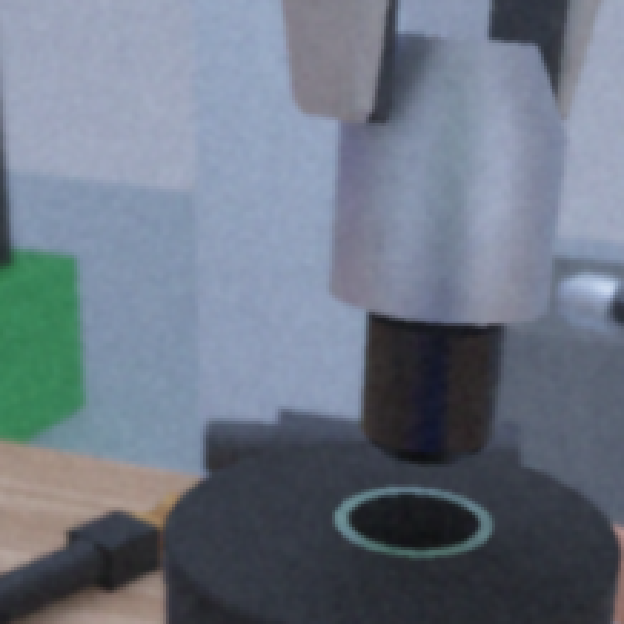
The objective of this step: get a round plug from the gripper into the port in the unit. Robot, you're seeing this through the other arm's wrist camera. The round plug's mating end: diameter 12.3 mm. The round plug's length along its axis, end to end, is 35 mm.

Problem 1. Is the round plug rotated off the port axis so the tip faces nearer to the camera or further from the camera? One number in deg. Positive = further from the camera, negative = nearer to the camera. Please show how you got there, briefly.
Tip at [424, 449]
30 mm back along its center line: [455, 107]
If it were straight, that would be at [446, 108]
The difference has a component of 2.6 px further from the camera
At about 1.45 px/mm, that's 2.6 / 1.45 = 1.8 mm
Its tail end leans asin(1.8 / 30) = 3° that way, so its tip points nearer to the camera
Final answer: -3

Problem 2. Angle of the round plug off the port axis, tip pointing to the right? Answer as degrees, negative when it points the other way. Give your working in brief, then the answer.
Tip at [424, 449]
30 mm back along its center line: [455, 107]
If it were straight, that would be at [446, 108]
The difference has a component of 9.1 px to the right
At about 12.18 px/mm, that's 9.1 / 12.18 = 0.7 mm
Its tail end leans asin(0.7 / 30) = 1° that way, so its tip points to the left
Final answer: -1

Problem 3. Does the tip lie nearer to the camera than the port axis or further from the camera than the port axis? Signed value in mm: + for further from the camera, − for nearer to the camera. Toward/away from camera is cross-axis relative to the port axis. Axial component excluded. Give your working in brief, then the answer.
Tip at [424, 449], port at [413, 520]
Gap along the axis ≈ 8.7 mm
Pushed straight in, it lands at [419, 534]
Its miss has a component of 13.8 px nearer to the camera
Scale that way ≈ 4.54 px/mm
Offset = 13.8 / 4.54 = 3.0 mm
Final answer: -3.0
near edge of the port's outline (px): [411, 550]
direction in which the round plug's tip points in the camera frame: [-0.09, 0.93, 0.35]
